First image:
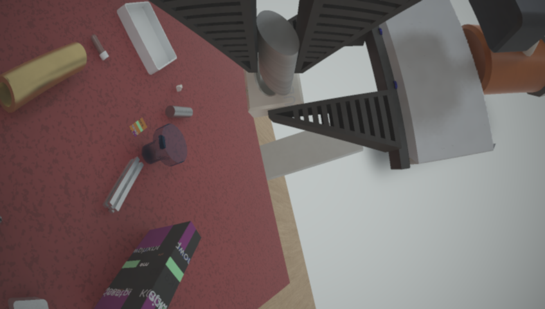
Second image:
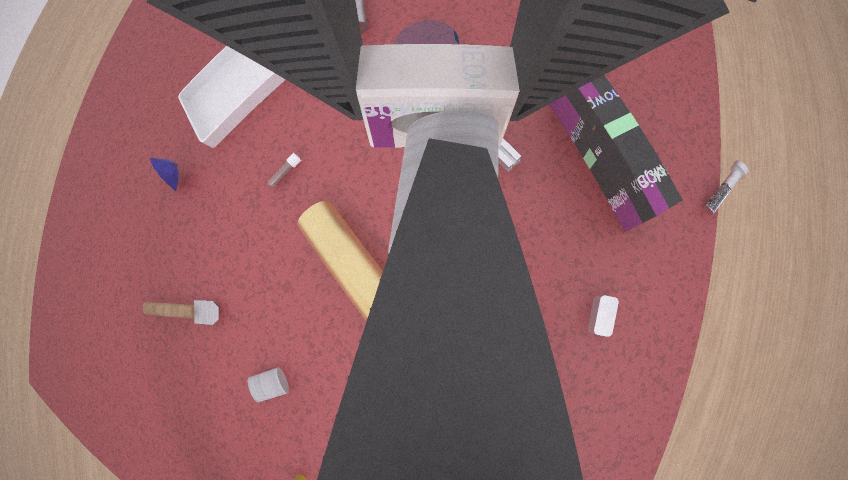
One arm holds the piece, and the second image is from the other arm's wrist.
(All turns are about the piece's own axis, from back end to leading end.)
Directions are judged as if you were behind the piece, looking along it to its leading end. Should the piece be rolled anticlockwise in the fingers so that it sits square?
No
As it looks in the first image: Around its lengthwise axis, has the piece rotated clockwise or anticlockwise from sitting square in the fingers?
Anticlockwise
